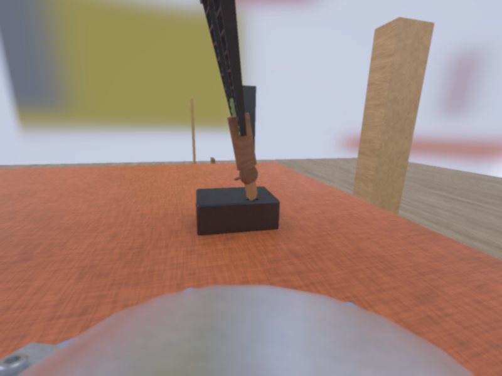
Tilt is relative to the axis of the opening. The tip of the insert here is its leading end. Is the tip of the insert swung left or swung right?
It's swung right.
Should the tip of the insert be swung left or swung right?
It should be swung left.
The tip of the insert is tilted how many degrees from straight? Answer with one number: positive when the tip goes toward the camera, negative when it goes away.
-9°
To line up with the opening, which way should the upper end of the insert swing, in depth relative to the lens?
Away from the lens
